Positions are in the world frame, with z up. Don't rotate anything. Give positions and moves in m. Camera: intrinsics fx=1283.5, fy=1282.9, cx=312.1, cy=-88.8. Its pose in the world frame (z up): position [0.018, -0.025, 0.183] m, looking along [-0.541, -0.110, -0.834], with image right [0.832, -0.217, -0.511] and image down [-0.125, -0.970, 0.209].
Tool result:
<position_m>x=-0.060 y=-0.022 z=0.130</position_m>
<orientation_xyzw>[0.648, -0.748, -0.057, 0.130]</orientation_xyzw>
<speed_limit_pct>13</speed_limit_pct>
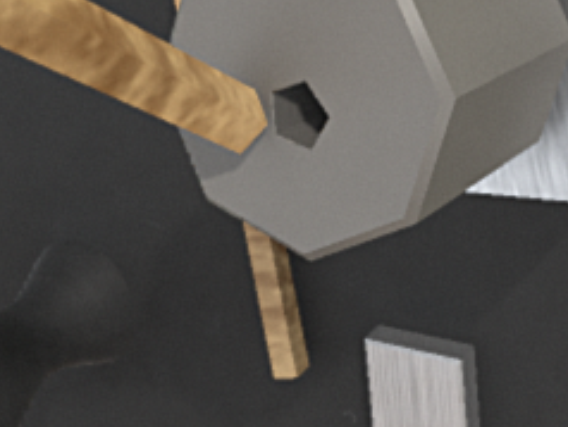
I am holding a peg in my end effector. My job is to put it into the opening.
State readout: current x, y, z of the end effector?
x=-0.060 y=-0.022 z=0.130

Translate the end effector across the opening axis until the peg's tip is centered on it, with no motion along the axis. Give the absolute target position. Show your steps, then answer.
Now at x=-0.060 y=-0.022 z=0.130
Move by x=0.006 y=0.000 z=0.000
x: -0.060 + 0.006 = -0.054
y: -0.022 + 0.000 = -0.022
z: 0.130 + 0.000 = 0.130
Final answer: x=-0.054 y=-0.022 z=0.130

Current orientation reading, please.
[0.648, -0.748, -0.057, 0.130]

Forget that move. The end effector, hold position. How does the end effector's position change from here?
x=0.000 y=0.000 z=0.000
